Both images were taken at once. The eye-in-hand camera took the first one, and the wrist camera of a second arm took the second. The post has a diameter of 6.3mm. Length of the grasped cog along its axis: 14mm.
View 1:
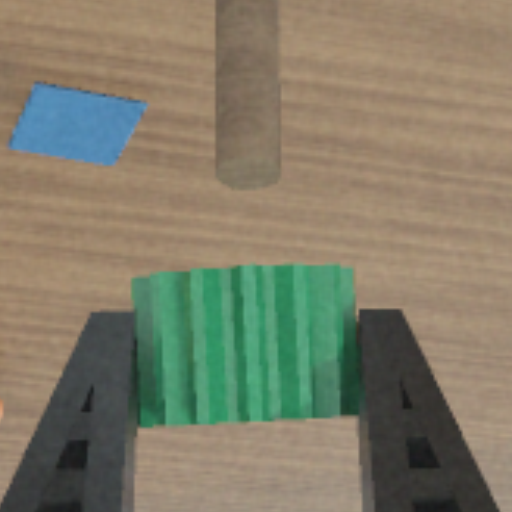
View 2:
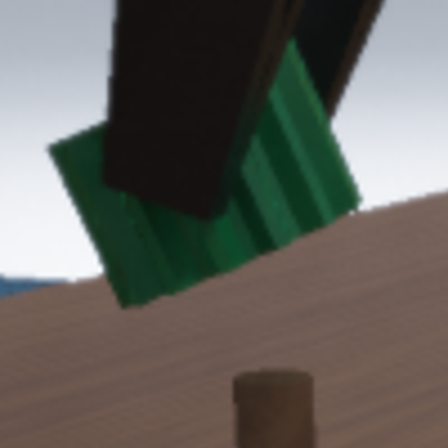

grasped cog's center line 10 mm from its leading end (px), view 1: (247, 381)
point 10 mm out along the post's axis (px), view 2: (267, 252)
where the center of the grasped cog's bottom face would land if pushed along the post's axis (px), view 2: (249, 375)
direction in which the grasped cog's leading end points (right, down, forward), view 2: [0.39, 0.89, 0.24]
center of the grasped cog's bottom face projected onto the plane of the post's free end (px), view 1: (241, 185)
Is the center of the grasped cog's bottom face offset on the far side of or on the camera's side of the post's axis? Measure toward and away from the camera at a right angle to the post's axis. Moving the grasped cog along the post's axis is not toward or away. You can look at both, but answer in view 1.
far side
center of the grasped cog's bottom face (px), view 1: (241, 274)
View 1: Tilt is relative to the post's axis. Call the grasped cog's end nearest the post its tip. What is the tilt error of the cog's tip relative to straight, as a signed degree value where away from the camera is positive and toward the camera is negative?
-22.1°
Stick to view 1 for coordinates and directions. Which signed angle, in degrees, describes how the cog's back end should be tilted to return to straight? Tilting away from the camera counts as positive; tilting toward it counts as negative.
-22.1°
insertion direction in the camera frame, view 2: [0.01, 0.96, 0.27]
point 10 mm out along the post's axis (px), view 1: (249, 267)
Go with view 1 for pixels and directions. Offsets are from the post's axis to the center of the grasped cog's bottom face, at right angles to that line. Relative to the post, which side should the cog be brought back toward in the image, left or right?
Right
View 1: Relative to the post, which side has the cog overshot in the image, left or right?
Left
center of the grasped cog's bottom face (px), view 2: (243, 255)
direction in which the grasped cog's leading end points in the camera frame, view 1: [-0.05, -1.00, 0.05]
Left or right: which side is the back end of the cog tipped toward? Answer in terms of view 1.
Right
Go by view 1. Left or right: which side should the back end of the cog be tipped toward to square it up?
Left
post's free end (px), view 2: (272, 377)
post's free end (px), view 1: (248, 173)
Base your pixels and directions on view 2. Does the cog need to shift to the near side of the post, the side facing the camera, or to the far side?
near
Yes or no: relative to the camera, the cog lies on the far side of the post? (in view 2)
Yes
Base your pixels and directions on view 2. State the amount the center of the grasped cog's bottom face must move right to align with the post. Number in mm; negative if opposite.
1.9
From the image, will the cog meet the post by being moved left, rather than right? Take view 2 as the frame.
No
